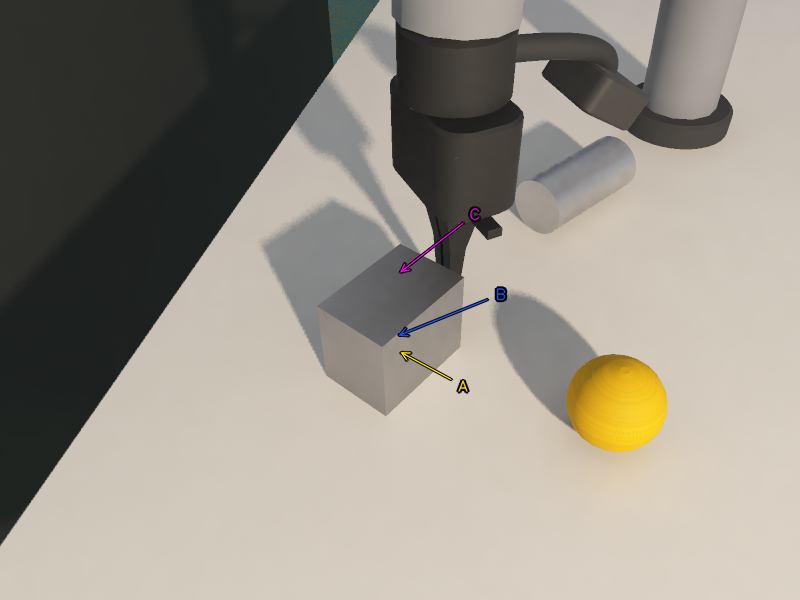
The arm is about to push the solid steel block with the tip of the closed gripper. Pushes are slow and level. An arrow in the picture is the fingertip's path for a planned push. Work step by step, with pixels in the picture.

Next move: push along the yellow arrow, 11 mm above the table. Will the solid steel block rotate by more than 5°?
Center of mass: (393, 327)
Path: (451, 379) to (401, 352)
The line of the push goes through the center of mass.
That leaves almost no lever to turn it.
Answer: No
